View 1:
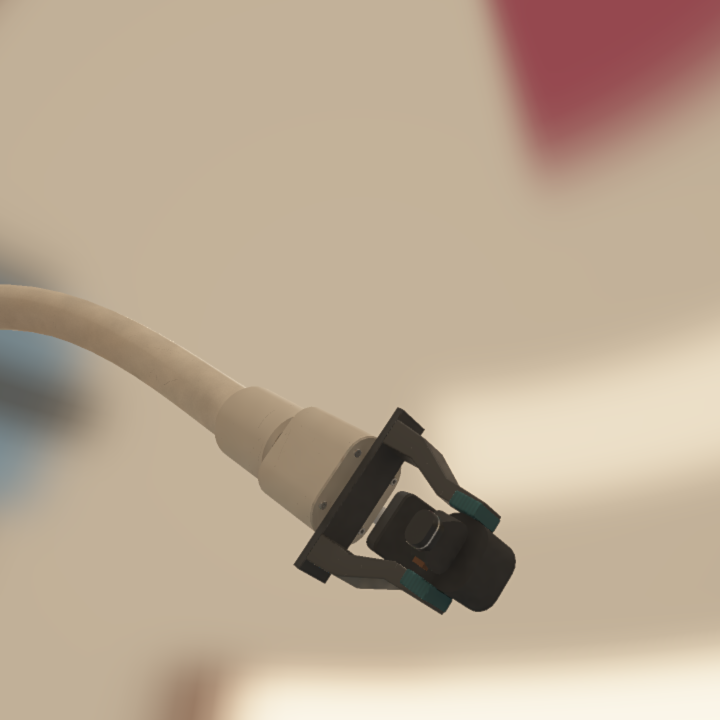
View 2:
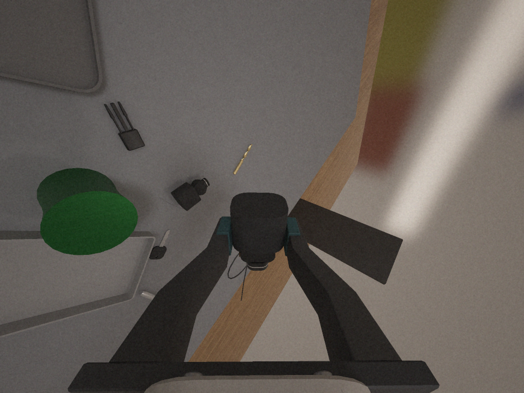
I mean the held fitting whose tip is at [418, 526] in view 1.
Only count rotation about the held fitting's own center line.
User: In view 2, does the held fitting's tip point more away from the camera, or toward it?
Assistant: away
